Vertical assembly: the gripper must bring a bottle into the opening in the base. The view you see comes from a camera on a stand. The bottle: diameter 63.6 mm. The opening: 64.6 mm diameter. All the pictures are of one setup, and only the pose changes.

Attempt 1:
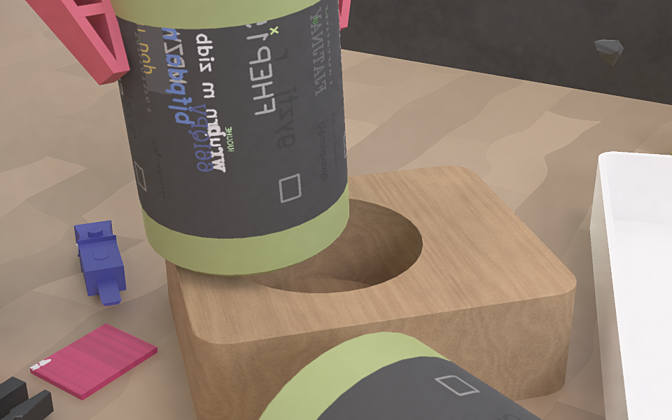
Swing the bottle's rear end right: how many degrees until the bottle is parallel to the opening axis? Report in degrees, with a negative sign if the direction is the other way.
+3.2

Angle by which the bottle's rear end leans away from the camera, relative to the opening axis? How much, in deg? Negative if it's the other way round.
-5.1

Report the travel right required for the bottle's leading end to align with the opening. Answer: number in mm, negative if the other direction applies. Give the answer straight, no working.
+22.4

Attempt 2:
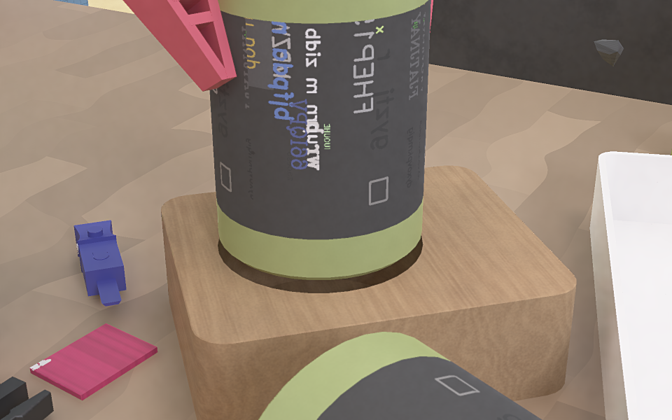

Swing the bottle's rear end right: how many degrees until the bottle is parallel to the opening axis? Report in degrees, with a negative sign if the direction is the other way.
0.0

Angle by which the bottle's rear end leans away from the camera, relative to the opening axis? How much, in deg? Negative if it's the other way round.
0.0

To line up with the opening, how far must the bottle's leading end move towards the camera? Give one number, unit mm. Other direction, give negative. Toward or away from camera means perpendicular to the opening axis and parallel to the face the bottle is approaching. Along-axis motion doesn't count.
0.0

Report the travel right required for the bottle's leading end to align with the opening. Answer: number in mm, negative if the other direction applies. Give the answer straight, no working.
0.0
